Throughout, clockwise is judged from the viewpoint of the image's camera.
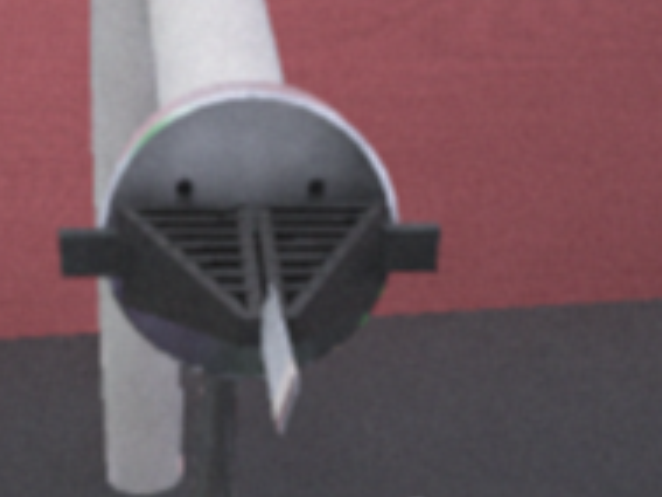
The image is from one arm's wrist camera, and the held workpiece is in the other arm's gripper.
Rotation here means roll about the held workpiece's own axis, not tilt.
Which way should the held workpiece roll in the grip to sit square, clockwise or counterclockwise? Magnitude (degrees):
17 deg counterclockwise

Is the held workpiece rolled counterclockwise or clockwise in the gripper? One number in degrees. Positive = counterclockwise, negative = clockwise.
-17

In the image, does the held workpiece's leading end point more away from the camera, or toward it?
toward
